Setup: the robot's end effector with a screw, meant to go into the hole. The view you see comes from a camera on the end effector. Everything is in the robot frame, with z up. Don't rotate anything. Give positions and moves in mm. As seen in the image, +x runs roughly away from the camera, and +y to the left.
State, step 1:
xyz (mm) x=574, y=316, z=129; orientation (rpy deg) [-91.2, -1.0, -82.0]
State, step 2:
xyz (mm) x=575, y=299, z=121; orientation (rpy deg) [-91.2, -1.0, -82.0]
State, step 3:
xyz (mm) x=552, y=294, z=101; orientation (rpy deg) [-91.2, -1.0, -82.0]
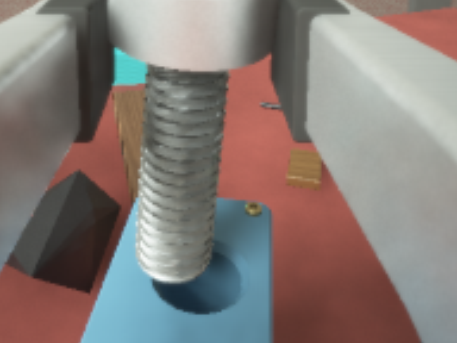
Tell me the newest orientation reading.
[-91.2, -1.0, -82.0]
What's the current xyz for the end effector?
x=552, y=294, z=101
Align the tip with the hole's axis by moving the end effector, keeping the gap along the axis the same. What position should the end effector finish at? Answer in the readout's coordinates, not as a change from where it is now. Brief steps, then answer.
Now at x=552, y=294, z=101
Move by x=-2, y=-7, z=0
x: 552 - 2 = 550
y: 294 - 7 = 287
z: 101 + 0 = 101
Final answer: x=550, y=287, z=101
